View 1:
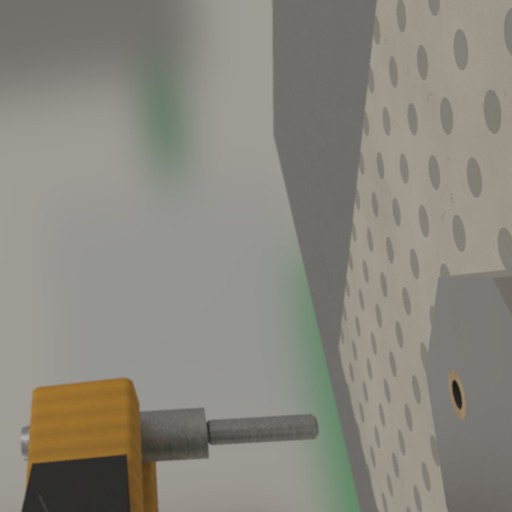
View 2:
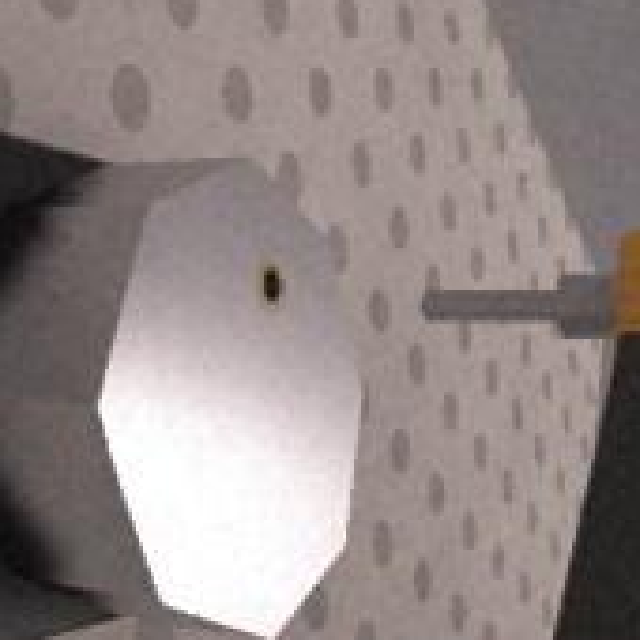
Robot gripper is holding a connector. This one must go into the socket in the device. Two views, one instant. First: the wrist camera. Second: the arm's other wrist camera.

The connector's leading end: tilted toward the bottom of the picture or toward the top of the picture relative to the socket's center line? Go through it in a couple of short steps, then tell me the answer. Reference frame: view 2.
Leading end at [424, 305]
20 mm back along its center line: [579, 305]
If it were straight, that would be at [576, 298]
The difference has a component of 7.2 px toward the bottom of the picture
At about 8.16 px/mm, that's 7.2 / 8.16 = 0.9 mm
Its back end leans asin(0.9 / 20) = 3° that way, so its leading end points toward the top of the picture
So: up
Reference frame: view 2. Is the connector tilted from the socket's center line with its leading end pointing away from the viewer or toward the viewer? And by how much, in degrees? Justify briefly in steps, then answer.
If it were straight, the connector would be seen about 67° from end-on
It's seen about 70° from end-on
Its back end leans 70 - 67 = 3° away from the viewer, so its leading end points toward the viewer
So: 3° toward
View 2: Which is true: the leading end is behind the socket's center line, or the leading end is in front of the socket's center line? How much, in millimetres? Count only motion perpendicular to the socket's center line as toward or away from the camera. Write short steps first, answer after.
View 2: leading end at [424, 305], socket at [271, 285]
View 1: leading end at [316, 426], socket at [457, 394]
Let g be the gap along the axis, d the offset away from view 2's camera, and s the offset downward in view 2
s ≈ 3.0 mm
In view 2 it looks 19.1 mm out along the axis: 0.86 g + 0.51 d - 0.01 s = 19.1
In view 1 it looks 3.0 mm across the axis (down is positive): -0.87 d + 0.49 s = 3.0
Solving: g = 23.3 mm, d = -1.8 mm
So: 1.8 mm in front
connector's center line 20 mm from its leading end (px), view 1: [193, 433]
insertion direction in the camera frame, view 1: [0.99, -0.12, -0.11]
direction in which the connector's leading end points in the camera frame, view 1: [1.00, -0.08, -0.06]
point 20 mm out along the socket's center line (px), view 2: [404, 282]
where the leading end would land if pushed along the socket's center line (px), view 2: [265, 307]
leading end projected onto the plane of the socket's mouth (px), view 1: [464, 413]
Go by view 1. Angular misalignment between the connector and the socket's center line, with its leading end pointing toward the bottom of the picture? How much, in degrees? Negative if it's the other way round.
2
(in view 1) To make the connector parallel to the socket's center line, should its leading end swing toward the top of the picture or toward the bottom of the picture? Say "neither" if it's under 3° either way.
neither
